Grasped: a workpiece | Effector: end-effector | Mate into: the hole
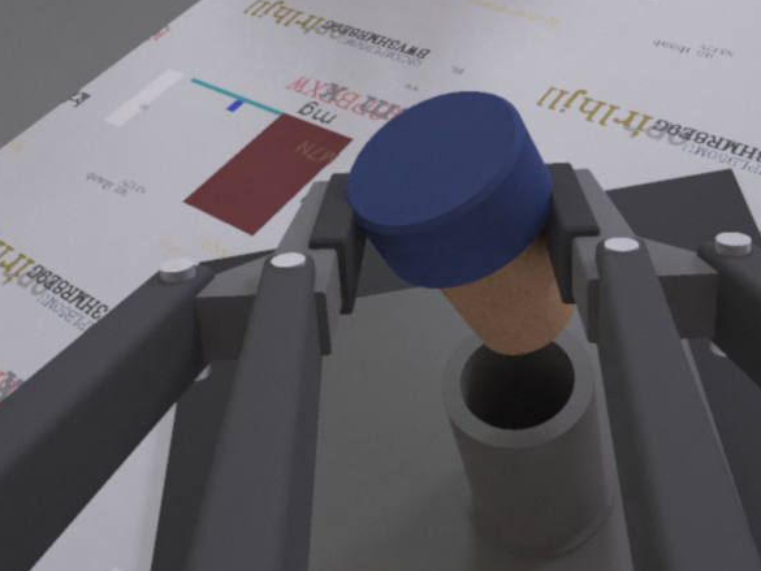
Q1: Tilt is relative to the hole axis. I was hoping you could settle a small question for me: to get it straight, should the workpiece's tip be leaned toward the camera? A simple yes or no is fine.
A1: No
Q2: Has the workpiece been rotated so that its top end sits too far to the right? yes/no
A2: no
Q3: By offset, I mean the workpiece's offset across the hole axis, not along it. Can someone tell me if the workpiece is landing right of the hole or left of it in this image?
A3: It's landing right of it.
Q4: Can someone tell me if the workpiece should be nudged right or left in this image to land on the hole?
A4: It should be nudged left.
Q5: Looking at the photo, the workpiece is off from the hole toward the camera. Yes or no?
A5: No
